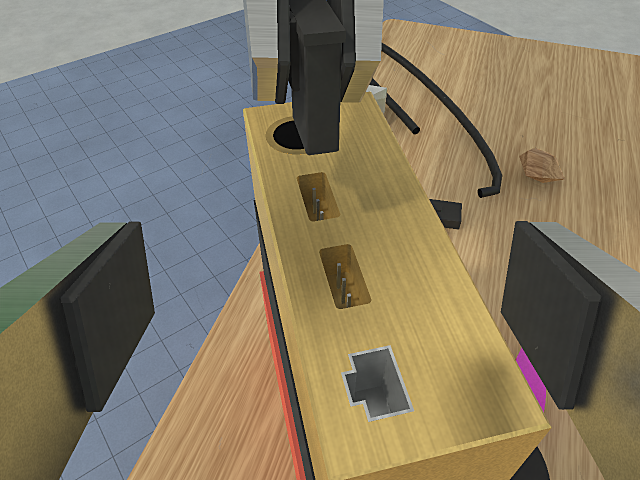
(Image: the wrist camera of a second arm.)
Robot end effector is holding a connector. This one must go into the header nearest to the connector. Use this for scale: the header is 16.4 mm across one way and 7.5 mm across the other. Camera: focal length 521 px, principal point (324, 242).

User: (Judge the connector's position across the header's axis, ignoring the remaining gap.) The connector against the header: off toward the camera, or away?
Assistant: toward the camera
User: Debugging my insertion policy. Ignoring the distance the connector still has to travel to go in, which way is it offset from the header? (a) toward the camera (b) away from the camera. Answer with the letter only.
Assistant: a
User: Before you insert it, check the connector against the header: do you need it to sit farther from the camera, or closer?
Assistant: Farther
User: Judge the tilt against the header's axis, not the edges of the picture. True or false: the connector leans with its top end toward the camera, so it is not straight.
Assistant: False
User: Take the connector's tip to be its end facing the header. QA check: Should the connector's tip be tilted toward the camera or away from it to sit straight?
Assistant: The tip should be tilted 4° away from the camera.
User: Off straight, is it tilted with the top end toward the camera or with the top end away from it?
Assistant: Top away
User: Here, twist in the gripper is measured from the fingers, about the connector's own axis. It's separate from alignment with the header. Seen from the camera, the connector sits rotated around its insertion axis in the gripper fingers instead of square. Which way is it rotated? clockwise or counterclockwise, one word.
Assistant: counterclockwise
